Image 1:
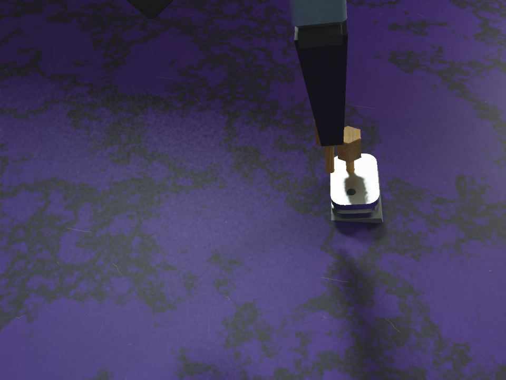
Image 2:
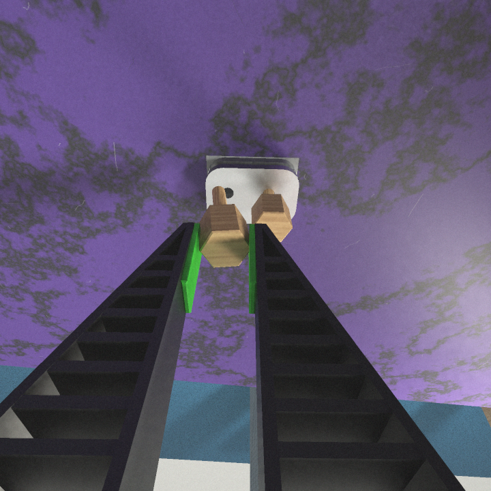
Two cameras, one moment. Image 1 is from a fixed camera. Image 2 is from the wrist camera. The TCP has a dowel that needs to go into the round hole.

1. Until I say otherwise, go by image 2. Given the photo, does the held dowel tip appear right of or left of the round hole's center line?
Left
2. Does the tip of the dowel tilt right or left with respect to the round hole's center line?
Left
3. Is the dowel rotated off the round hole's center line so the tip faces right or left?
Left
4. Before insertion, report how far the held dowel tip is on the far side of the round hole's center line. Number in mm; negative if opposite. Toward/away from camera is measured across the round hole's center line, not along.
-12.4
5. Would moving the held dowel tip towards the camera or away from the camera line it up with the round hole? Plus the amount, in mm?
Away, 12.4 mm
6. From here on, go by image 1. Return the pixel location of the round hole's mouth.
(351, 191)
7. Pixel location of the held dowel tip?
(330, 170)
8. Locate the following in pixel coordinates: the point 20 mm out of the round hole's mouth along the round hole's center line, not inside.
(350, 171)
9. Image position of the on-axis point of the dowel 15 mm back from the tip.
(329, 152)
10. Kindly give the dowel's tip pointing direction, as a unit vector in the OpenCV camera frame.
[0.11, 0.77, 0.62]
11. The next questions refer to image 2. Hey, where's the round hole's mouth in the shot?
(227, 193)
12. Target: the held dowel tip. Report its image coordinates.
(218, 191)
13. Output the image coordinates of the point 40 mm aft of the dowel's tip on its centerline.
(225, 245)
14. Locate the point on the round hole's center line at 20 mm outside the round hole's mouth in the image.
(225, 211)
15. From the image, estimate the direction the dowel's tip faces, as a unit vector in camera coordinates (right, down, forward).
[-0.13, -0.61, 0.79]
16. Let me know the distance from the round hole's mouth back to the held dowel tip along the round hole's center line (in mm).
24.6 mm
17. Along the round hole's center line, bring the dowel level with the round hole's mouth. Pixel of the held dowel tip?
(221, 170)
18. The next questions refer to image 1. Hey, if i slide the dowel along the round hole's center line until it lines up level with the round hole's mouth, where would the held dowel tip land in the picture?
(332, 195)
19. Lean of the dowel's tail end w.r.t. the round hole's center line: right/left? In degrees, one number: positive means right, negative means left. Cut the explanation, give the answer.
2.1
